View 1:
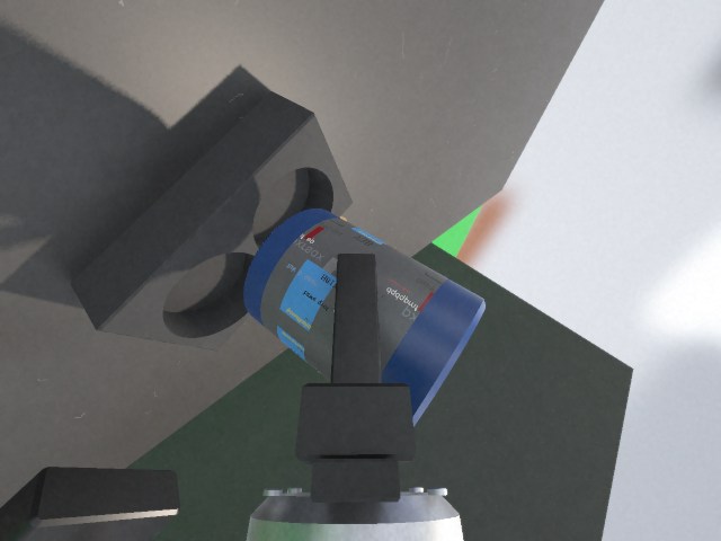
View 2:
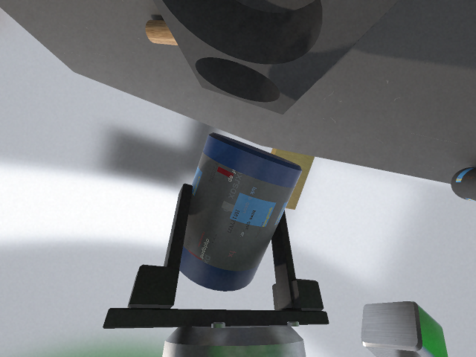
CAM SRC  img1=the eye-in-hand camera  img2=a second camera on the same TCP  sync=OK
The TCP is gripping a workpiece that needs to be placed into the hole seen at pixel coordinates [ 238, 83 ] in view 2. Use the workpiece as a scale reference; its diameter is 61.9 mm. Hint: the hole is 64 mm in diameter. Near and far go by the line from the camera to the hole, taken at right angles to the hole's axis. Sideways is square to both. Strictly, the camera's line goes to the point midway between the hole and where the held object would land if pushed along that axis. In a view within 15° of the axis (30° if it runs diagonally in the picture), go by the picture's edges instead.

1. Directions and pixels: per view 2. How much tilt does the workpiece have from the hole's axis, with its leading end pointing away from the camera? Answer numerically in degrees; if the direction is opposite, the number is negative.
-6
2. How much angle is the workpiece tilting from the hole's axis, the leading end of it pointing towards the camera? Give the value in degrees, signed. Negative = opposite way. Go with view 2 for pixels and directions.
+6
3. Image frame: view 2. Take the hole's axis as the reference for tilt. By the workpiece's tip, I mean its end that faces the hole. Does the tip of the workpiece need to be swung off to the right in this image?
No.
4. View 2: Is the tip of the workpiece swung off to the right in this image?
Yes.
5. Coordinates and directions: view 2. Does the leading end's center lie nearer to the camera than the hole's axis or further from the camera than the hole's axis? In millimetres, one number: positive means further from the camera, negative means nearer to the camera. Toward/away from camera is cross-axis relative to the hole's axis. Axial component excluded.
-25.9
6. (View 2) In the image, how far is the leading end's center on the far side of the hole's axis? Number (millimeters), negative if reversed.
-25.9
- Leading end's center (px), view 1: [294, 265]
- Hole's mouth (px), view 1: [297, 215]
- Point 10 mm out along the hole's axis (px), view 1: [307, 223]
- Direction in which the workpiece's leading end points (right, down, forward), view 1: [-0.79, -0.50, 0.35]
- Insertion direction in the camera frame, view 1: [-0.73, -0.55, 0.41]
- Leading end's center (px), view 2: [256, 148]
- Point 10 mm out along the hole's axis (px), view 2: [233, 97]
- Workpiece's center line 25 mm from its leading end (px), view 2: [242, 184]
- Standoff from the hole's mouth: 42.2 mm
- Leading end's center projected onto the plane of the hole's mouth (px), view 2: [278, 82]
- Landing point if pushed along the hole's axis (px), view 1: [246, 223]
